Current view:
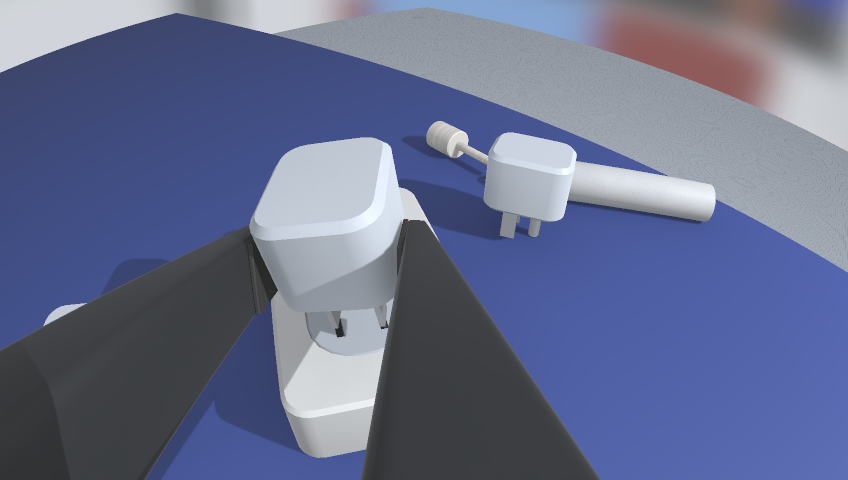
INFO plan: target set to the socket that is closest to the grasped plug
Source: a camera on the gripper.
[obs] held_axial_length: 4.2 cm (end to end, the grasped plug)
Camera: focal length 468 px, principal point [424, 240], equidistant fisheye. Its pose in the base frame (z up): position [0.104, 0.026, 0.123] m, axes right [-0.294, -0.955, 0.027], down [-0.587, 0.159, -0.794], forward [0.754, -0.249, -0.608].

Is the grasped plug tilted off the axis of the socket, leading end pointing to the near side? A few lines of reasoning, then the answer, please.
If it were straight, the grasped plug would be seen about 45° from end-on
It's seen about 43° from end-on
Its tail end leans 45 - 43 = 2° to the near side, so its leading end points to the far side
=> no
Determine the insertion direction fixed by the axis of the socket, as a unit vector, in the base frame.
[0.00, 0.00, -1.00]
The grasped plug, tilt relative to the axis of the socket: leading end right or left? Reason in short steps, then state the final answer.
Leading end at [362, 304]
30 mm back along its center line: [334, 219]
If it were straight, that would be at [355, 212]
The difference has a component of 21.0 px left
At about 4.32 px/mm, that's 21.0 / 4.32 = 4.9 mm
Its tail end leans asin(4.9 / 30) = 9° that way, so its leading end points right
=> right
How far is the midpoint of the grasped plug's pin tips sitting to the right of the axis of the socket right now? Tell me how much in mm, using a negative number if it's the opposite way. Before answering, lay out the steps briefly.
Leading end at [362, 304], socket at [357, 311]
Gap along the axis ≈ 8.6 mm
Pushed straight in, it lands at [364, 325]
Its miss has a component of 5.8 px right
Scale that way ≈ 3.45 px/mm
Offset = 5.8 / 3.45 = 1.7 mm
=> 1.7
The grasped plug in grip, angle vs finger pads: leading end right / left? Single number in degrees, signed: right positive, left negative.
7
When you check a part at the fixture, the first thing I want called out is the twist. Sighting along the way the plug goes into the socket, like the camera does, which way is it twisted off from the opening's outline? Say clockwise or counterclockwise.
clockwise
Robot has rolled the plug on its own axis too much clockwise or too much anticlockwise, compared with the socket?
clockwise
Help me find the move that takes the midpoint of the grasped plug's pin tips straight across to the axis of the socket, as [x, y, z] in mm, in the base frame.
[6.1, 0.9, 0.0]
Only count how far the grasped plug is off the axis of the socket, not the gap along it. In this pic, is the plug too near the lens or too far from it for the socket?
Too near
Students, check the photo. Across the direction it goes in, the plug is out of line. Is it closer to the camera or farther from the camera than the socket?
Closer
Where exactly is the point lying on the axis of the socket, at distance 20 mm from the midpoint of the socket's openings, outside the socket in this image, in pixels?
[352, 258]
